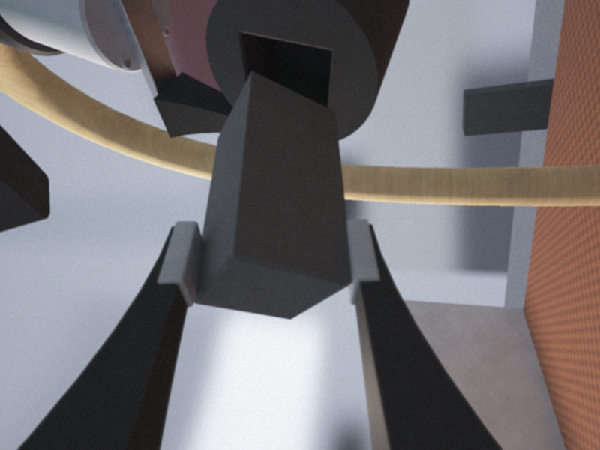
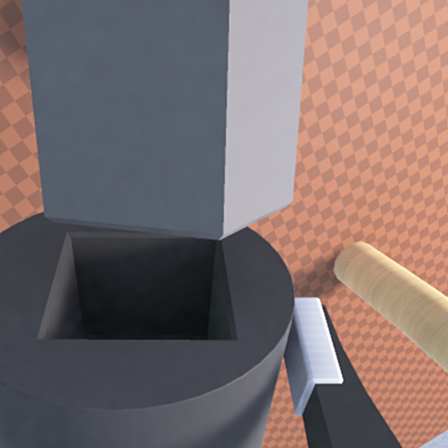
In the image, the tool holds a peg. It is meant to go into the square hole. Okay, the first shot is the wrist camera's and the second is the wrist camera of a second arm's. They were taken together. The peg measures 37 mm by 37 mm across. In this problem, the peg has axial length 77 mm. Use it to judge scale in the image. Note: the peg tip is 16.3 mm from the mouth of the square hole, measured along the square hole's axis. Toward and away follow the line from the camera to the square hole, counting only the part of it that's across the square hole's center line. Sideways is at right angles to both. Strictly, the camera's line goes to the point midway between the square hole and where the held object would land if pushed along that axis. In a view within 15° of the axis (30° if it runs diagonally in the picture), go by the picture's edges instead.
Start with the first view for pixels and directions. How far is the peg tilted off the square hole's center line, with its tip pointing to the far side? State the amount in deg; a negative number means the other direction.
10
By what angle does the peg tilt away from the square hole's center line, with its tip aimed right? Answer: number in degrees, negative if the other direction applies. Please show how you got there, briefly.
Tip at (274, 123)
50 mm back along its center line: (271, 221)
If it were straight, that would be at (223, 216)
The difference has a component of 42.7 px right
At about 2.88 px/mm, that's 42.7 / 2.88 = 14.8 mm
Its back end leans asin(14.8 / 50) = 17° that way, so its tip points left
Answer: -17
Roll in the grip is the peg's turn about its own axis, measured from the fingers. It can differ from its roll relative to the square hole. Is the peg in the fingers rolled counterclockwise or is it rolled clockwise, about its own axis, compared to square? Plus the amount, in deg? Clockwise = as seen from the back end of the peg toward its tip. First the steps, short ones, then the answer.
Across its tip, its midline runs from (236, 106) to (309, 138)
Square in the fingers, that would run from (233, 123) to (315, 123)
So it's rolled about 30° clockwise
Answer: Clockwise, 30°
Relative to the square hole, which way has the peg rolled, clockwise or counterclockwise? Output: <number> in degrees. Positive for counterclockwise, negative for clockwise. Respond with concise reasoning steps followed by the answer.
Across its tip, its midline runs from (236, 106) to (309, 138)
Matched to the square hole, that would run from (233, 123) to (315, 123)
So it's rolled about 30° clockwise
Answer: -30
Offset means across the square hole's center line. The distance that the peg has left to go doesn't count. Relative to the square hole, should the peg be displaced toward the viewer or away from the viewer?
Toward the viewer
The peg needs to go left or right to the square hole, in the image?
Left
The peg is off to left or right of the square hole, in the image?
Right
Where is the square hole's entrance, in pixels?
(286, 84)
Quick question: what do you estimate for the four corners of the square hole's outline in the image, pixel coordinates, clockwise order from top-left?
(240, 33), (331, 51), (325, 127), (251, 109)
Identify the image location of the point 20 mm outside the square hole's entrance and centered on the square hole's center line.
(269, 114)
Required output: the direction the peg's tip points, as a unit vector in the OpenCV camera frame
[-0.01, -0.84, 0.55]
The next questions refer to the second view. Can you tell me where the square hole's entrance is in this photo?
(141, 278)
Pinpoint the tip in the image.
(176, 214)
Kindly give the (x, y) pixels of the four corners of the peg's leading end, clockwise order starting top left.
(54, 222), (148, 198), (285, 207), (219, 239)
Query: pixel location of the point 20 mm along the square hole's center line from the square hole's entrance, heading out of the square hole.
(138, 198)
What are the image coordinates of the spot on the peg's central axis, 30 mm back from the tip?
(174, 49)
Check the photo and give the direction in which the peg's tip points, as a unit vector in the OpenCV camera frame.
[0.02, 0.93, 0.36]
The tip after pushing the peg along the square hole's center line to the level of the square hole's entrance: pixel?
(174, 278)
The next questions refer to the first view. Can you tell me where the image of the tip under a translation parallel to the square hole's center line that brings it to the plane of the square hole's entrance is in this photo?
(288, 99)
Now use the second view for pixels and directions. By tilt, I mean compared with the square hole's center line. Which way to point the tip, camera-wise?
Away from the camera.
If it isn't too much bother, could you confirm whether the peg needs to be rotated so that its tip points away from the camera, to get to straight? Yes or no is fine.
Yes
